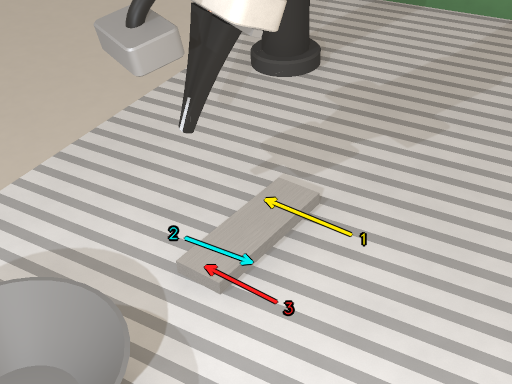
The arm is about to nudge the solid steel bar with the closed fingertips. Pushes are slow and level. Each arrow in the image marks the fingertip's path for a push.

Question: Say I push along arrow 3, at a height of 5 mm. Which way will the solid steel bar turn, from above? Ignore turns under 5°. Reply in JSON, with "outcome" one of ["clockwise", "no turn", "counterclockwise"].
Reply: {"outcome": "clockwise"}
